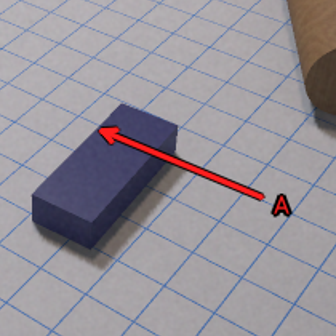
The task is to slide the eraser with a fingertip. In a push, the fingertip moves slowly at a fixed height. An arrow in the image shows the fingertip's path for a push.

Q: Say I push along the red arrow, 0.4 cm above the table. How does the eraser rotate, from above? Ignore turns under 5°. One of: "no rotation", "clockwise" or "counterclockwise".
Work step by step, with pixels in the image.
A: The push goes from (261, 197) to (102, 130).
In the image, it goes mostly left.
The center of mass is at (107, 172).
The push's line passes above the center of mass.
Pushing left, above the center of mass, turns it counterclockwise.
Answer: counterclockwise
